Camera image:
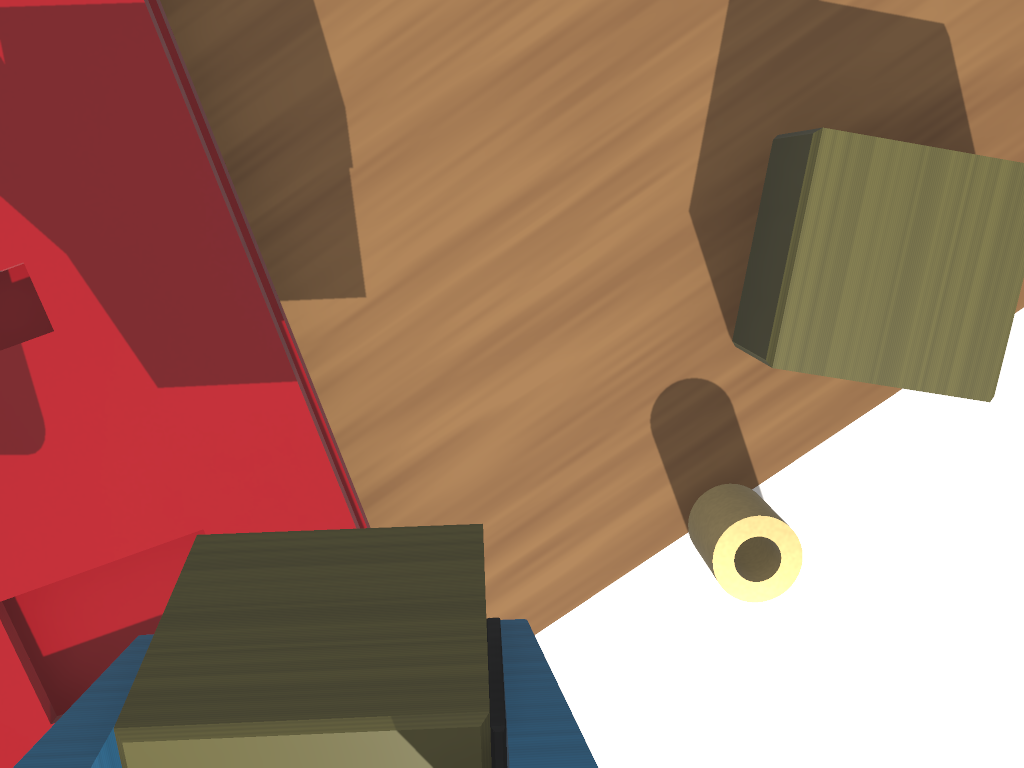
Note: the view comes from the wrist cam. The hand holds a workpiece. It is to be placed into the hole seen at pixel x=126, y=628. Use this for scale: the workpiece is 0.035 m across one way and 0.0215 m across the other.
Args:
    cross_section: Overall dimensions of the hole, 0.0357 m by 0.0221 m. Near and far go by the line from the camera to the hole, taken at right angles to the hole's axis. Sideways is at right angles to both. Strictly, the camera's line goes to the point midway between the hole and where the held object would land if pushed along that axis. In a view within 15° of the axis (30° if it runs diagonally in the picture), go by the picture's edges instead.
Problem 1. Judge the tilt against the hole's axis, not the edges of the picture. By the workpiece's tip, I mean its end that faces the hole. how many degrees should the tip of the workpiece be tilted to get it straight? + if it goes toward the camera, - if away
-12°
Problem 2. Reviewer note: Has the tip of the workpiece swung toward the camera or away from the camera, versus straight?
The tip has swung 12° toward the camera.
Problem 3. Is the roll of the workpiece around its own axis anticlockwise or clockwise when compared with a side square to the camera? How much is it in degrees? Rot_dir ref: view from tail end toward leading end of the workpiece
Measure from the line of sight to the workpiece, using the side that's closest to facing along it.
anticlockwise, 12°
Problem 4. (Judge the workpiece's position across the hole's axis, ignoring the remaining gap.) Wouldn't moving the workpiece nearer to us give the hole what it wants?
No
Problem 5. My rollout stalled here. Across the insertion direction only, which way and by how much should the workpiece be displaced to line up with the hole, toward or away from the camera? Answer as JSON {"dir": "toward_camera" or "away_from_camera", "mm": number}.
{"dir": "away_from_camera", "mm": 35}
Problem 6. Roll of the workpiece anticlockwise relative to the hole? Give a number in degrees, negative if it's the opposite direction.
-18
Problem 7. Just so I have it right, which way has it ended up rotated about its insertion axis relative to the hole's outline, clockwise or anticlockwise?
Clockwise
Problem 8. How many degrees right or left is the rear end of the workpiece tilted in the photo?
6° right.
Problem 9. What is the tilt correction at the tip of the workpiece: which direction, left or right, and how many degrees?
Right, 6°
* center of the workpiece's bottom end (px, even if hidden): [348, 597]
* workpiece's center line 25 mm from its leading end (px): [325, 736]
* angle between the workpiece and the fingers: 0°
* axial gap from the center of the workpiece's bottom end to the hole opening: 33 mm
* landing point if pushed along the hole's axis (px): [370, 517]
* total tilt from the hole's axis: 13°
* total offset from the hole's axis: 43 mm
